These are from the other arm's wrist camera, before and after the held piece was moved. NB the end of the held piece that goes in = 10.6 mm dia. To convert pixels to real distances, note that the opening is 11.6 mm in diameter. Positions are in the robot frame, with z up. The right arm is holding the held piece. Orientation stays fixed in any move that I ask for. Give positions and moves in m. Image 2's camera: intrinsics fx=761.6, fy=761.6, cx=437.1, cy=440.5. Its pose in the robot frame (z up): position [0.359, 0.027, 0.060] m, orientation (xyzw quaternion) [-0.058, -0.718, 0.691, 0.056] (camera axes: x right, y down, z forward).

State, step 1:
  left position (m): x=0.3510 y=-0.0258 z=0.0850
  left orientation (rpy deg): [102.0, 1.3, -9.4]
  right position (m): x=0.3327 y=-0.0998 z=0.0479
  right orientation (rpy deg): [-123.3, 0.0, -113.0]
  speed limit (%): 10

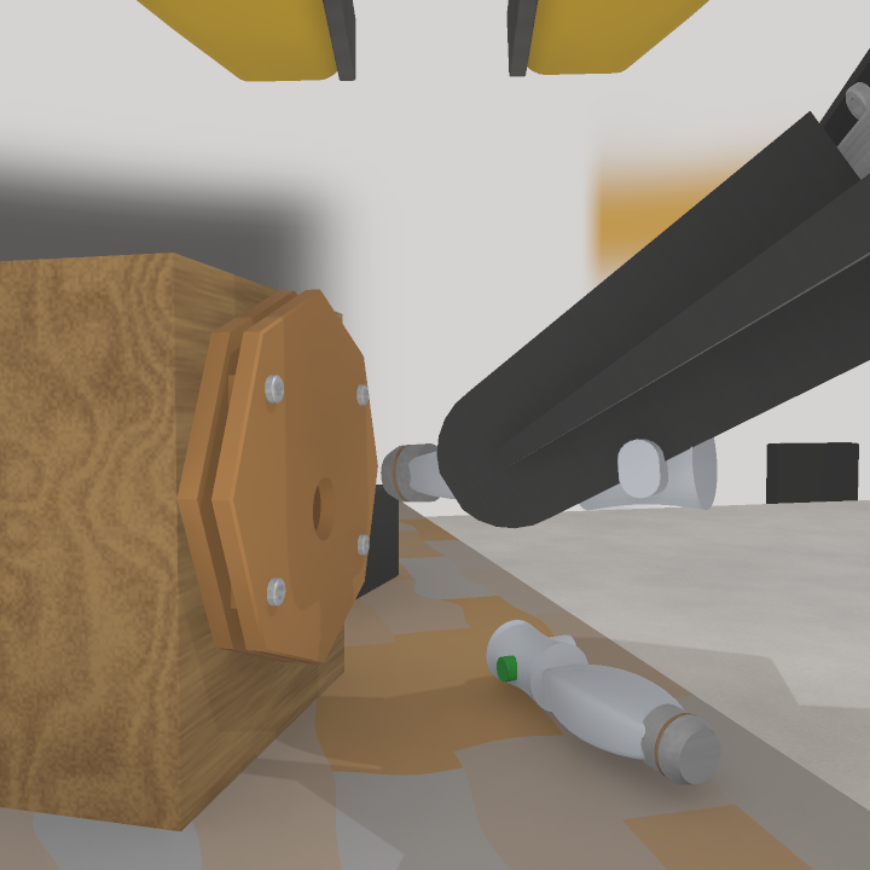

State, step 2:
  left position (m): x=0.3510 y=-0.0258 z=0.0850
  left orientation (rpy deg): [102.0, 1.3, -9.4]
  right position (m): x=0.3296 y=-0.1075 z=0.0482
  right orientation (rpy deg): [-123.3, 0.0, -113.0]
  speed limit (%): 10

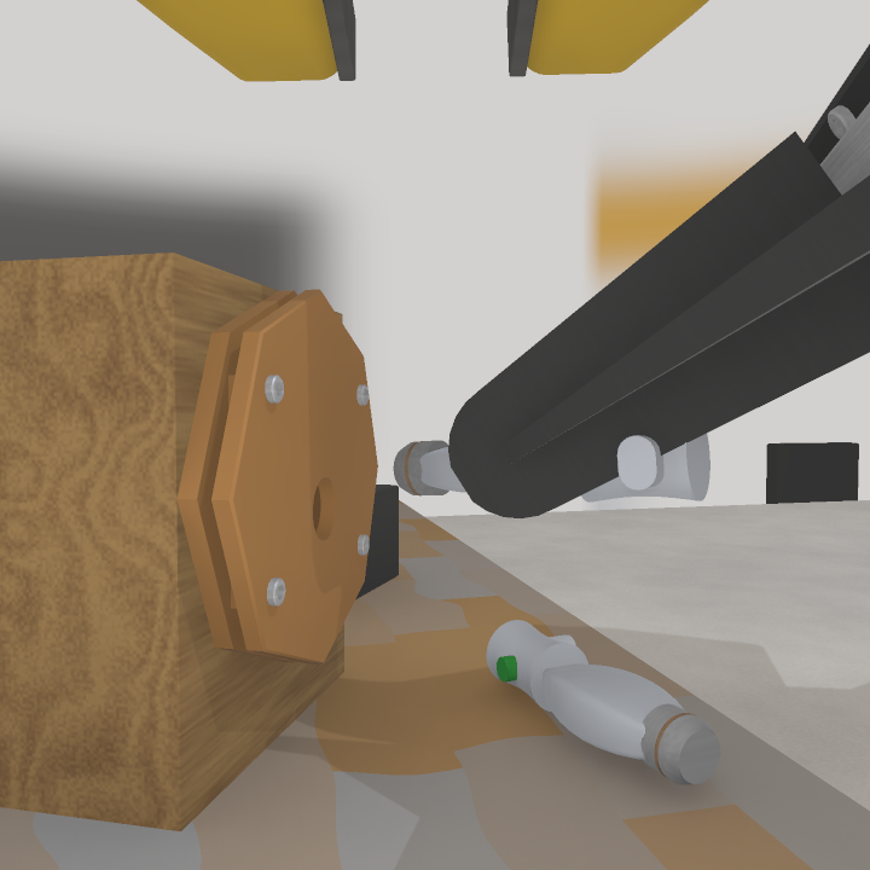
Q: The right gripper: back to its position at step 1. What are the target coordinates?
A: x=0.3327 y=-0.0998 z=0.0479
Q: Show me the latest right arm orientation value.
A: [-123.3, 0.0, -113.0]
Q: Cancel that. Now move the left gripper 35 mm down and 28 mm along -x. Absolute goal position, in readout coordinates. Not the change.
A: x=0.3230 y=-0.0258 z=0.0500
